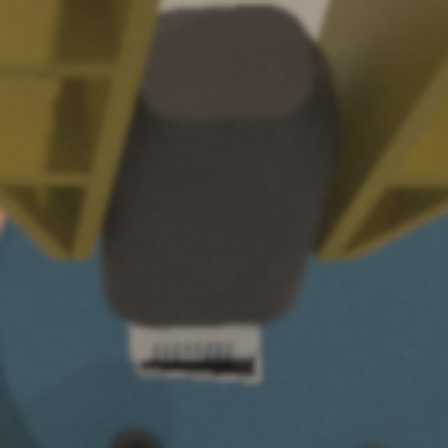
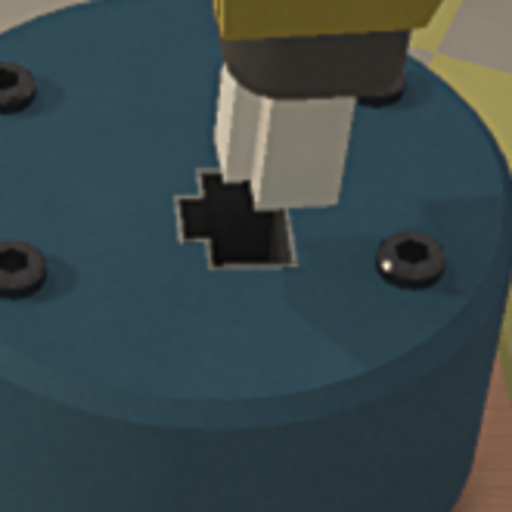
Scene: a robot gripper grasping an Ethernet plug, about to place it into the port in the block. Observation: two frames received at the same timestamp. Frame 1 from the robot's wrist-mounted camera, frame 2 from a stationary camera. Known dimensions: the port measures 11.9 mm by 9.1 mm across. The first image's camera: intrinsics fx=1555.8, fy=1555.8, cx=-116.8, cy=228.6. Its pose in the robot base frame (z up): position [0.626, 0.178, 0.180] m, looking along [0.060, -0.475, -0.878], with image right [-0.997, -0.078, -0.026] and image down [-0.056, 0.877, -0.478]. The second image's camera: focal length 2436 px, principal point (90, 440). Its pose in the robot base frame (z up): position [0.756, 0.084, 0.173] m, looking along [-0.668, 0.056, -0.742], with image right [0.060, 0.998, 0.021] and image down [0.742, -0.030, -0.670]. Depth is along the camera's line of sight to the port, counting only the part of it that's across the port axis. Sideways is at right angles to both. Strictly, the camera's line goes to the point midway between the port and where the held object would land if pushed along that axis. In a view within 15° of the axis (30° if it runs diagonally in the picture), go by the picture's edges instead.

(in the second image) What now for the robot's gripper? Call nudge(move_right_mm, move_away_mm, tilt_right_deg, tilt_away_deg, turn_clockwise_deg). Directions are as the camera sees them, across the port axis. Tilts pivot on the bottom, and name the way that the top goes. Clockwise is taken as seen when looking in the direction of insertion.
nudge(-2.8, 1.8, -1, 5, 4)
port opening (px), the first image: (197, 344)
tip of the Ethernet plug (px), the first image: (188, 328)
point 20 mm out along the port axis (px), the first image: (230, 255)
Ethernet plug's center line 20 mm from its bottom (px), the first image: (201, 233)
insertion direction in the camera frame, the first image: [0.03, 0.48, 0.88]
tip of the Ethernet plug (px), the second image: (285, 157)
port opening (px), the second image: (245, 217)
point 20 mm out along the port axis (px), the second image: (263, 33)
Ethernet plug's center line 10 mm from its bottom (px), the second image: (297, 70)
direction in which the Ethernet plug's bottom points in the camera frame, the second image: [-0.04, 0.60, 0.80]
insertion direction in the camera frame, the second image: [-0.02, 0.67, 0.74]
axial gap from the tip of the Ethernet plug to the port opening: 9 mm
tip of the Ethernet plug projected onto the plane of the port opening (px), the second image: (276, 235)
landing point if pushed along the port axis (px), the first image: (176, 364)
